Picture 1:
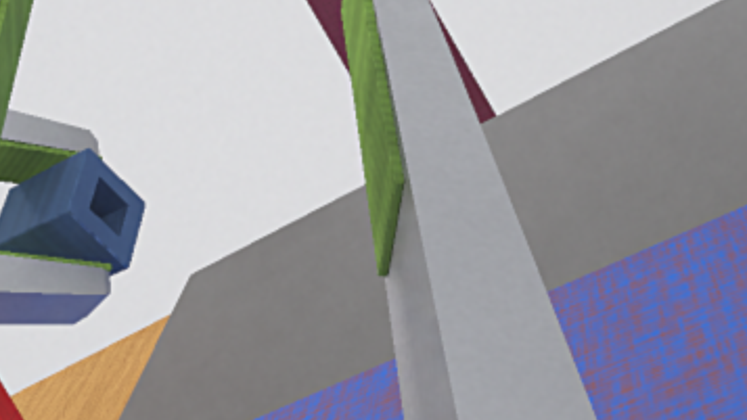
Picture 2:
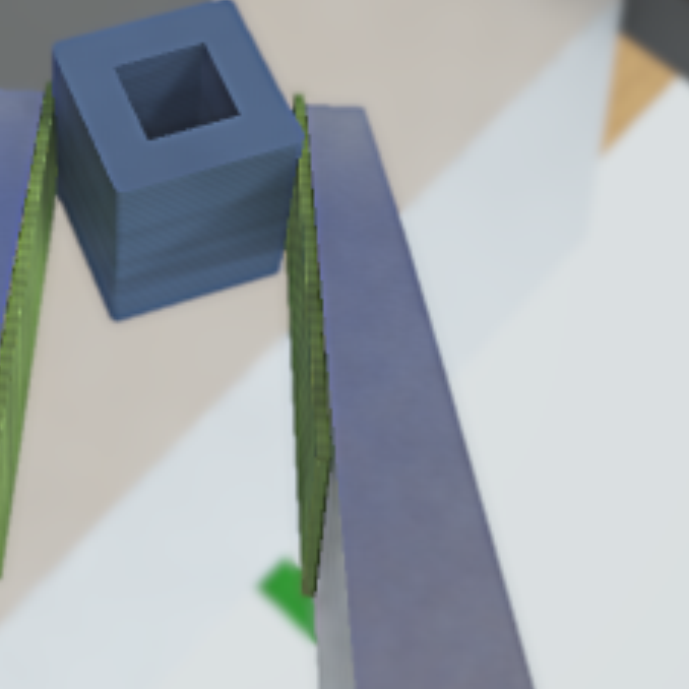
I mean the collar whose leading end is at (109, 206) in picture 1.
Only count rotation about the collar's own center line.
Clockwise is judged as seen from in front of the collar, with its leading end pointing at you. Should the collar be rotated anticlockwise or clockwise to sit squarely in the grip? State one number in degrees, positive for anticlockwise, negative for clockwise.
+23.3
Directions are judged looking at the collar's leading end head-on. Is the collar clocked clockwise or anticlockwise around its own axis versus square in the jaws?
clockwise
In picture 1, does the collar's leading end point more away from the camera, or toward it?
toward
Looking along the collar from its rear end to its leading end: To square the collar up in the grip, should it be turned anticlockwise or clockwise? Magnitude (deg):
23.3° clockwise
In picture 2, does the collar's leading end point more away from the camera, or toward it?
away
